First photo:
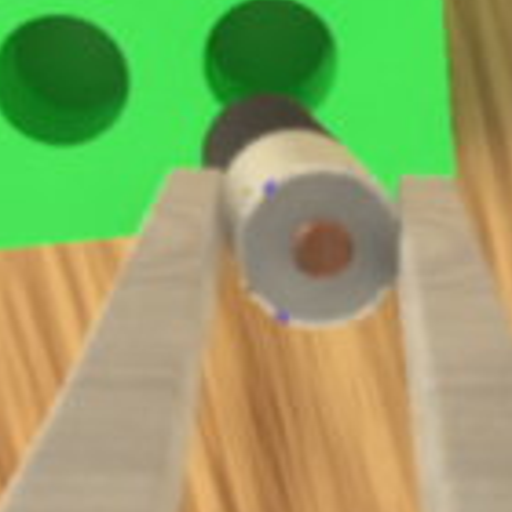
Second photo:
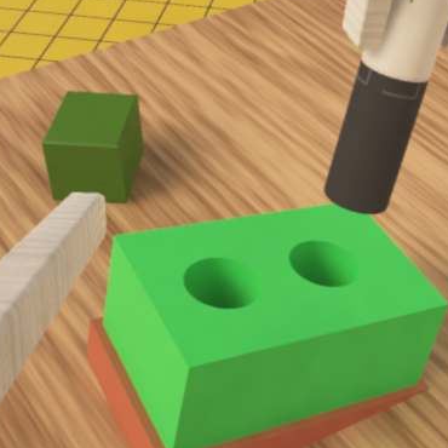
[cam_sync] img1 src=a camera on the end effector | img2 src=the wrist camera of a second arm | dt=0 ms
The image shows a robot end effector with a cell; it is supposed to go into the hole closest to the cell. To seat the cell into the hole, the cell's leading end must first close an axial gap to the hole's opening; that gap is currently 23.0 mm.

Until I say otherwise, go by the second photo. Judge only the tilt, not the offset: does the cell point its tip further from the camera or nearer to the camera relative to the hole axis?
Nearer
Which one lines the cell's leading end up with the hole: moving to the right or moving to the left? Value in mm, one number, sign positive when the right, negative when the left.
-2.6
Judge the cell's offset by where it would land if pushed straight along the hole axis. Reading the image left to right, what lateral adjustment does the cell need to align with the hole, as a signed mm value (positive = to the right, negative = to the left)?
-2.6 mm
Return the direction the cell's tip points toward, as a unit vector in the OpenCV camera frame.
[-0.28, 0.87, 0.41]
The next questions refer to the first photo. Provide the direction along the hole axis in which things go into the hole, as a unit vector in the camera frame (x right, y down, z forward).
[-0.11, -0.26, 0.96]
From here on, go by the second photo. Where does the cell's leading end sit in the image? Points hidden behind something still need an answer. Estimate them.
(355, 198)
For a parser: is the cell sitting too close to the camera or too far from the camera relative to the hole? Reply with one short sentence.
It is too close to the camera.
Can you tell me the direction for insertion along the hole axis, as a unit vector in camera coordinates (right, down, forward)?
[-0.25, 0.81, 0.53]
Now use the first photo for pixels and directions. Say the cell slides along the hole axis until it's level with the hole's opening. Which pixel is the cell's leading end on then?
(262, 109)
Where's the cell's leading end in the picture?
(264, 155)
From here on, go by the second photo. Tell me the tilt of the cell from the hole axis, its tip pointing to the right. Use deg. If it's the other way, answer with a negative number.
-1
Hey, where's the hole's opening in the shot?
(324, 263)
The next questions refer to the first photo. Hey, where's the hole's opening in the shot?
(270, 62)
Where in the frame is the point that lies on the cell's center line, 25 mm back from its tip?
(288, 194)
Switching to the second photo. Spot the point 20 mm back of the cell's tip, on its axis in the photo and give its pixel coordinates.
(381, 114)
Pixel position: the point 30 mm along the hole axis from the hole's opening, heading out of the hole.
(355, 155)
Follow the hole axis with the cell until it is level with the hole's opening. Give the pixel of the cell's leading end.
(331, 280)
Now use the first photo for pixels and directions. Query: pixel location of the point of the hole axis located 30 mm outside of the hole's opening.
(274, 117)
